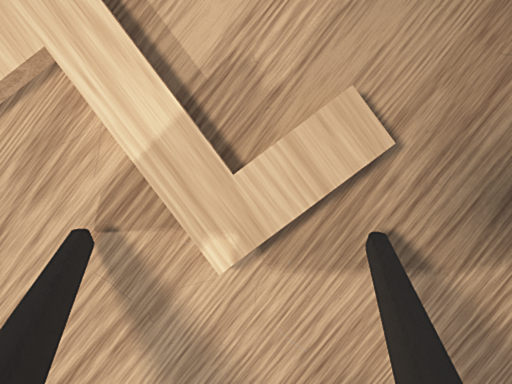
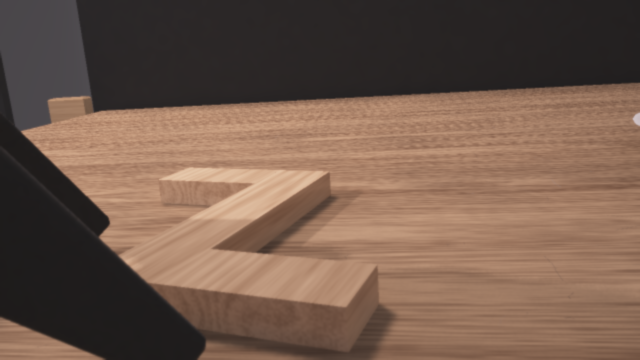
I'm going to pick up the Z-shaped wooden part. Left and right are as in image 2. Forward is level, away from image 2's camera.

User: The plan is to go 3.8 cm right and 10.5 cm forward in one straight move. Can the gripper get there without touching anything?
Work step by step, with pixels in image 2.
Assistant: Path of the gripper's tip: [133, 278] to [285, 181]
Height above the table: 0.8 cm to 0.8 cm
After 2.1 cm, a finger hits the Z-shaped wooden part at [244, 298].
Answer: No
